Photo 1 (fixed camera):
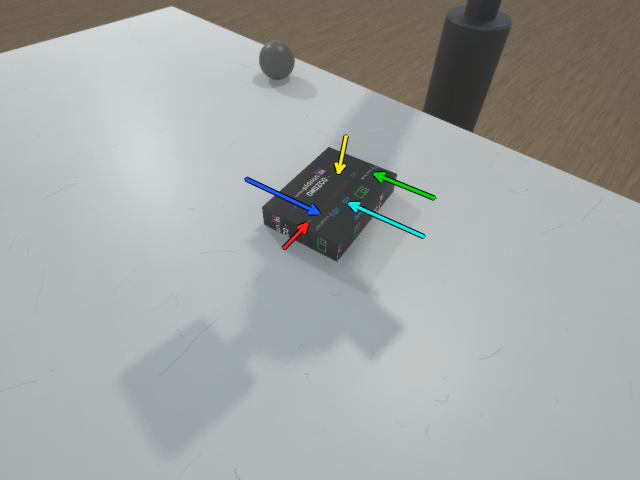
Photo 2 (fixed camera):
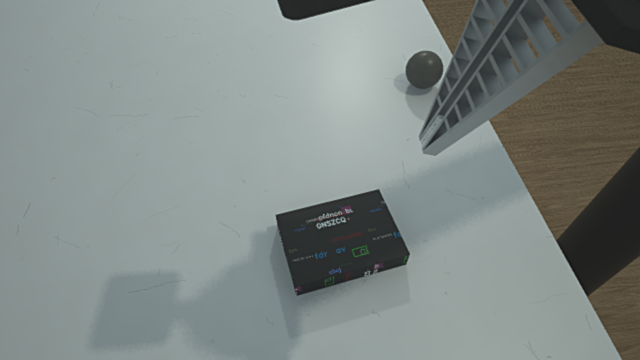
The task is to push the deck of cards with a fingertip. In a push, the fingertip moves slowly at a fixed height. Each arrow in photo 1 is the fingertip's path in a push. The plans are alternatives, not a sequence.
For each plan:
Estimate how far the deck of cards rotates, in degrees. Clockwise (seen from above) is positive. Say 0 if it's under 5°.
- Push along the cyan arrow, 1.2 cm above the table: 0
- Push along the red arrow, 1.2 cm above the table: 0
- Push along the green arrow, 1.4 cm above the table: -18
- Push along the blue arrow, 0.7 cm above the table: -29
